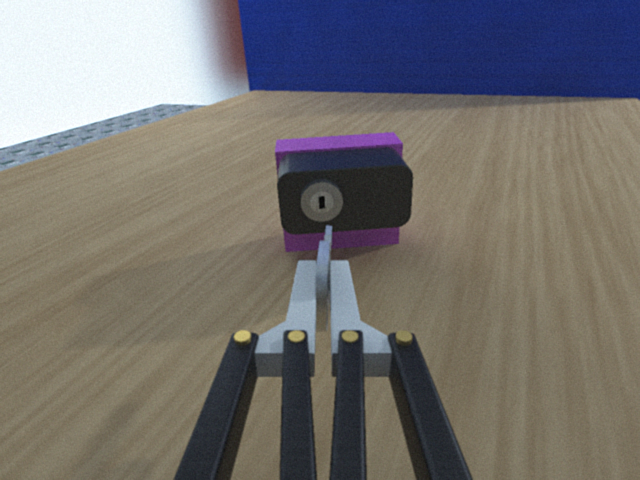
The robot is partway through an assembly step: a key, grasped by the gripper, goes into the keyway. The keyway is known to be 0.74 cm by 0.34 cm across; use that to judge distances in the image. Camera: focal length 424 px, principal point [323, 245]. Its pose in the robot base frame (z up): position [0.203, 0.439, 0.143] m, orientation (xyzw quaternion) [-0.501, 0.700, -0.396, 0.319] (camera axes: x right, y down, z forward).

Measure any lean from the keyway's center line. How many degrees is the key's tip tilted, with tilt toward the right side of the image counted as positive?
7°
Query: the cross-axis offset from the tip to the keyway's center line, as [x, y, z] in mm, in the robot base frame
[0.3, 1.4, -3.9]
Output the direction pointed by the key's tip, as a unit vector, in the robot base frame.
[0.94, -0.35, 0.00]
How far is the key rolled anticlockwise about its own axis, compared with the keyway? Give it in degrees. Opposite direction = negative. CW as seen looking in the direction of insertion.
-3
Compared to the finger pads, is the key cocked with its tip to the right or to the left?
right
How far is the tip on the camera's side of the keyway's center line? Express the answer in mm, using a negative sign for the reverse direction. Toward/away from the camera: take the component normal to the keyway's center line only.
3.7
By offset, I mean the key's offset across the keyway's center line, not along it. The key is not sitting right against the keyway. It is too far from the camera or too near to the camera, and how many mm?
Too near to the camera, by 3.7 mm.
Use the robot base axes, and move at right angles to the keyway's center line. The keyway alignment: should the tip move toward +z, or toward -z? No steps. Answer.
-z
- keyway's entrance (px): [321, 202]
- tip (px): [329, 227]
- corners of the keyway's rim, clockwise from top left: [318, 196], [324, 195], [325, 208], [319, 208]
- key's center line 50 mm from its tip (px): [322, 290]
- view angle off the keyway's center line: 23 deg
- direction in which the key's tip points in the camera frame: [0.06, -0.49, 0.87]
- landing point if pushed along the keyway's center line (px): [324, 195]
